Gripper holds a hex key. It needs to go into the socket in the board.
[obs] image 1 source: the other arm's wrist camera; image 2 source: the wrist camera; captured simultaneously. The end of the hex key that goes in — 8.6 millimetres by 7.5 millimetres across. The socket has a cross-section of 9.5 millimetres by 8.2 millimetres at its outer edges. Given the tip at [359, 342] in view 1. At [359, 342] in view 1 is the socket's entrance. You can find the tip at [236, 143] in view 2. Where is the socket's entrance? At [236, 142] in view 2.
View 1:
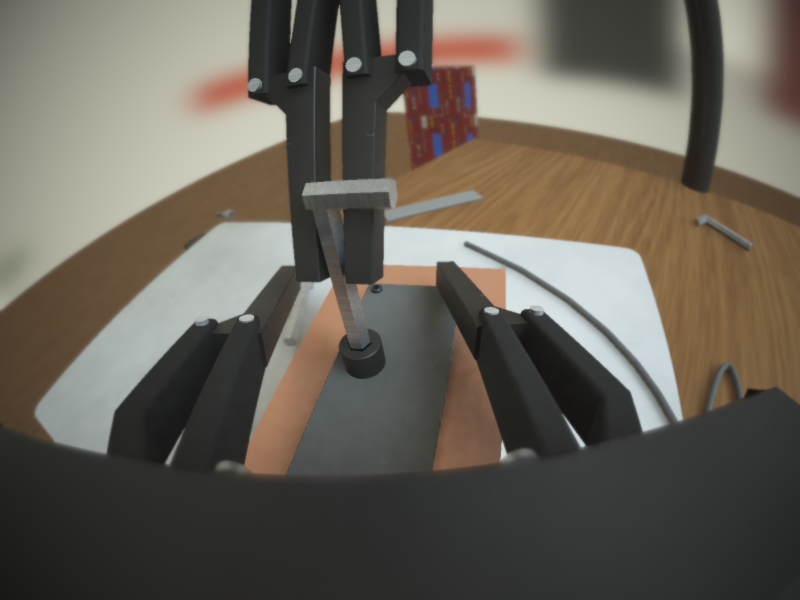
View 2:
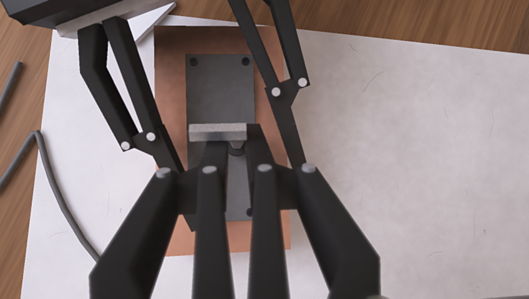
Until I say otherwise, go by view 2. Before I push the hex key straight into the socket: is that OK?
Yes. It's lined up and straight, so slide it straight in.
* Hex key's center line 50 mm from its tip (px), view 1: [328, 219]
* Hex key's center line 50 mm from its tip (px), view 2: [236, 134]
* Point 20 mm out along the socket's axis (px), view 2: [236, 140]
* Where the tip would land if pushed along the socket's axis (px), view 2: [236, 143]
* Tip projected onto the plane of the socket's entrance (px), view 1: [359, 342]
